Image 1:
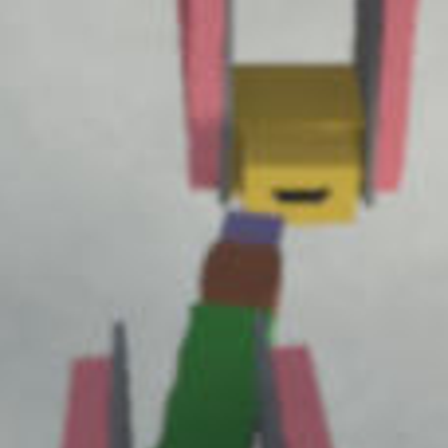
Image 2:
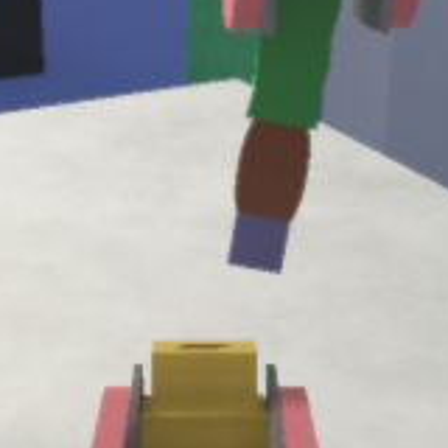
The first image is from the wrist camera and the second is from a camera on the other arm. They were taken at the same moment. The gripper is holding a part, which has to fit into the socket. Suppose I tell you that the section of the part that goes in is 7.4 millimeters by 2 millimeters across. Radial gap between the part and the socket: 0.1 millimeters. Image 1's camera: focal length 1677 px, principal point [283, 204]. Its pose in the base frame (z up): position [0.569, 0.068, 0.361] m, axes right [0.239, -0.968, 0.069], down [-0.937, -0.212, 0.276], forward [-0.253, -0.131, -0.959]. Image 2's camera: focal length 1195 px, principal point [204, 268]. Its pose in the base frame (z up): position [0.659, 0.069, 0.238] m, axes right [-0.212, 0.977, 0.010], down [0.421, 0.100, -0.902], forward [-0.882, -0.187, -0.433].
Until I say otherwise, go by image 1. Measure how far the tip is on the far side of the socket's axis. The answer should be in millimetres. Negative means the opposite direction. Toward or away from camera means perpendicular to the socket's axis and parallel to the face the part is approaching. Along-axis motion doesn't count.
-5.5
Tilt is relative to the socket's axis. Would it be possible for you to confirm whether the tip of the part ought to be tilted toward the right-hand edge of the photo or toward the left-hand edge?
It ought to be tilted toward the left-hand edge.
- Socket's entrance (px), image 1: [301, 196]
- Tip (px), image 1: [255, 218]
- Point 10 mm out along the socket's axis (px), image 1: [307, 241]
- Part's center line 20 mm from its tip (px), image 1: [232, 324]
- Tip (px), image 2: [253, 268]
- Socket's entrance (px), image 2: [204, 346]
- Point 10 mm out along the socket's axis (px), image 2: [204, 275]
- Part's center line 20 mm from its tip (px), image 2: [281, 121]
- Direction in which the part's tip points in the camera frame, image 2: [-0.18, 0.98, 0.09]
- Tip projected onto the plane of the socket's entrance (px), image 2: [253, 352]
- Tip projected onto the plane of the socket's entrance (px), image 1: [250, 166]
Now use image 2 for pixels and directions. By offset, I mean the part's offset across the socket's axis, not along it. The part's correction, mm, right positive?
-6.7 mm
